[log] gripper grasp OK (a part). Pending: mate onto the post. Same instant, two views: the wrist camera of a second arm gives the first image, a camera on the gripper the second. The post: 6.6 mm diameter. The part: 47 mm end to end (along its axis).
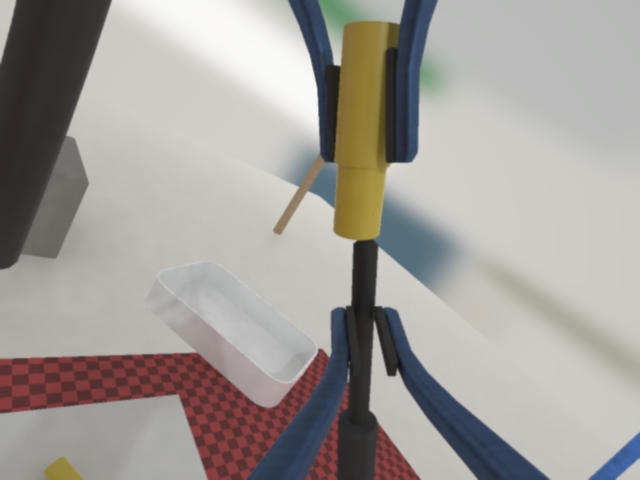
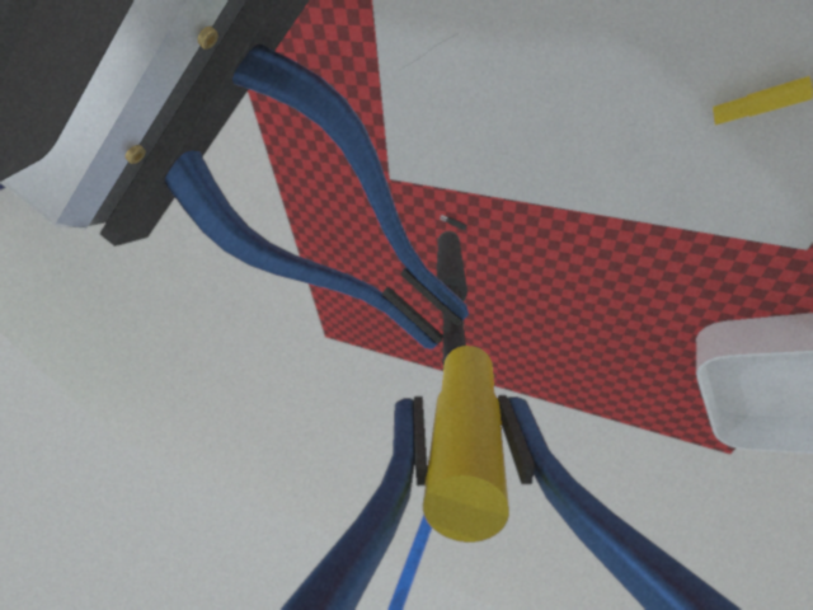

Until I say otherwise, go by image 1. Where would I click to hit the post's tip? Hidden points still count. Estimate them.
(365, 240)

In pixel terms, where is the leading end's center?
(355, 232)

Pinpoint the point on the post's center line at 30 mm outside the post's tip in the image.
(371, 117)

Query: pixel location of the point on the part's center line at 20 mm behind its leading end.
(363, 154)

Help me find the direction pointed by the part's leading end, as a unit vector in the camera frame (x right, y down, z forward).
[-0.05, 0.93, 0.36]

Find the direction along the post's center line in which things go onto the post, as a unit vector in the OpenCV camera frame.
[0.00, 0.95, 0.32]

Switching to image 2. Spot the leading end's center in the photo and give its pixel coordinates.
(468, 366)

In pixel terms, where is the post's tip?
(455, 365)

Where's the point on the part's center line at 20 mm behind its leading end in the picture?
(467, 412)

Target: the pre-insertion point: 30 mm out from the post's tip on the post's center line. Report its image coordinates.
(459, 437)

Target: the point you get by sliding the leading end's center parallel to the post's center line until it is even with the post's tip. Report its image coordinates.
(467, 364)

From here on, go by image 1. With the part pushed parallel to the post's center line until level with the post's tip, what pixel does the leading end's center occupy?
(355, 238)

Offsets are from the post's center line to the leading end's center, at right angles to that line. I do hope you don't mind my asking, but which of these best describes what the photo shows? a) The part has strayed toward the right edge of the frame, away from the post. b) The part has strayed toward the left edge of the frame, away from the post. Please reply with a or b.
b

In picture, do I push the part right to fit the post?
Yes

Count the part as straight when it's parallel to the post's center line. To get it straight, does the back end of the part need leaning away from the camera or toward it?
Away from the camera

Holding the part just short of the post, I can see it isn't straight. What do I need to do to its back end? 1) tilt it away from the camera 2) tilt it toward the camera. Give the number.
1

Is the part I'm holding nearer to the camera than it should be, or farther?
It's farther than it should be.

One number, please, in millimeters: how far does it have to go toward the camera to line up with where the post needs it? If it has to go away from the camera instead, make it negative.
+1.7 mm

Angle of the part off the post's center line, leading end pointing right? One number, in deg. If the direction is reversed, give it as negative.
-3

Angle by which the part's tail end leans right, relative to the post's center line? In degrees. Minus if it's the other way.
+3
